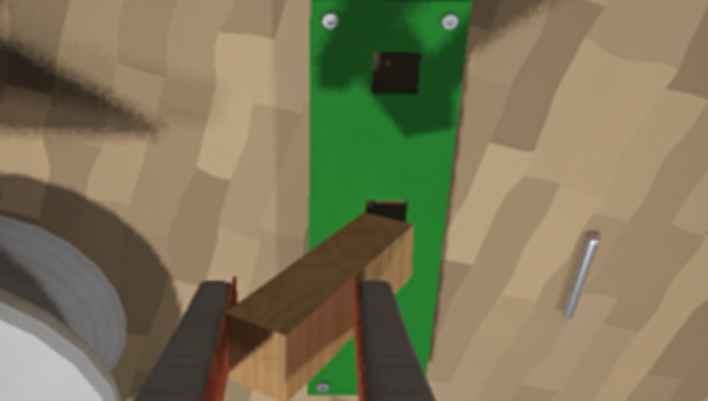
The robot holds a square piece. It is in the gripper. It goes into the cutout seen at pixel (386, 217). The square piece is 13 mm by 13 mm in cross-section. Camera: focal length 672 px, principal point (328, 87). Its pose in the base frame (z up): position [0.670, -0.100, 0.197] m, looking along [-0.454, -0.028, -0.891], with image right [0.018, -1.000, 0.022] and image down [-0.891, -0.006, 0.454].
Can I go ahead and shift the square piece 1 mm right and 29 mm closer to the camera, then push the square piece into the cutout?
Not yet. That move goes the wrong way. Tilt the square piece's rear end 30.2° right and 19.6° farther from the camera, pivoting on its tip. Turn it 4.2° clockwise, as seen from its rear end. Shift the square piece 1 mm right and 29 mm farther from the camera. Then slide it straight in.
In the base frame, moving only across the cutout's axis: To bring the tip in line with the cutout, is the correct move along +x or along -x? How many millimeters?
-x, 28 mm
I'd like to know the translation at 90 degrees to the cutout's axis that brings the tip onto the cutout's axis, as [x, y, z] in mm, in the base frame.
[-28.1, -5.9, 0.0]
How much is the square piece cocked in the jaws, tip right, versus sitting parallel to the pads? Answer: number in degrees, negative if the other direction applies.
31.6
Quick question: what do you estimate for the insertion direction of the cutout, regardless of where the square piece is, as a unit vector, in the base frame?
[0.00, 0.00, -1.00]
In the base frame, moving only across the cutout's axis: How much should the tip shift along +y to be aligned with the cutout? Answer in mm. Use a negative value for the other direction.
-6
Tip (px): (387, 244)
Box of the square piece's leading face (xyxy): [362, 212, 413, 276]
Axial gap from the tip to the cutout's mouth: 46 mm
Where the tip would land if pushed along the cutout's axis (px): (371, 140)
